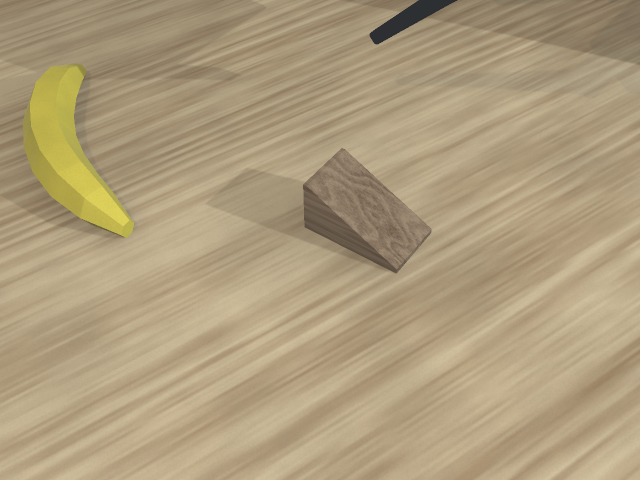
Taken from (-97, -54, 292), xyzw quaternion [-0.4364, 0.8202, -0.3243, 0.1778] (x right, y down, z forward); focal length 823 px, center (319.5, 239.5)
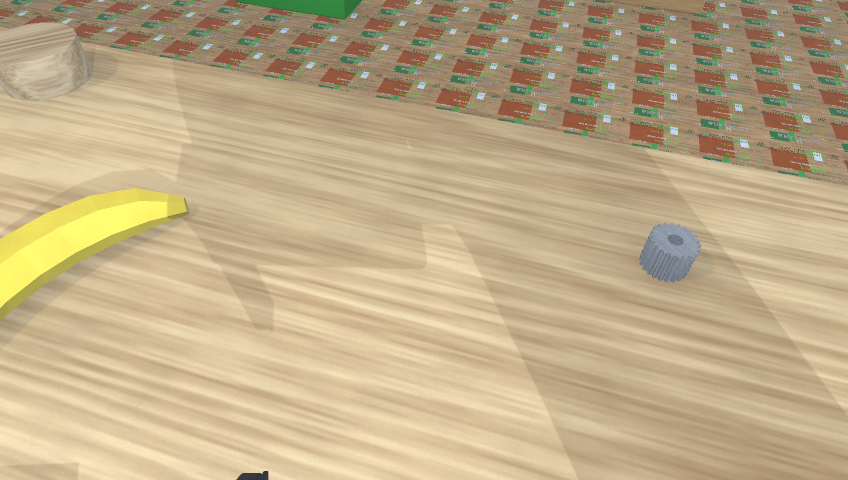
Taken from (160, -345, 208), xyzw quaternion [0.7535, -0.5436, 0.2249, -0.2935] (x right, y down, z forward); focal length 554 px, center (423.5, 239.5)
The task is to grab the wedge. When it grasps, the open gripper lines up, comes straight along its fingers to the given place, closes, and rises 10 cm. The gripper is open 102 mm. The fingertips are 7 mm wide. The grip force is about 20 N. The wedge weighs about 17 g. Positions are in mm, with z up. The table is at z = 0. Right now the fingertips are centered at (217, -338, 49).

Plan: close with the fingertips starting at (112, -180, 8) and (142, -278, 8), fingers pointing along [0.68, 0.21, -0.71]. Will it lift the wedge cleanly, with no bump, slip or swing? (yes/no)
yes
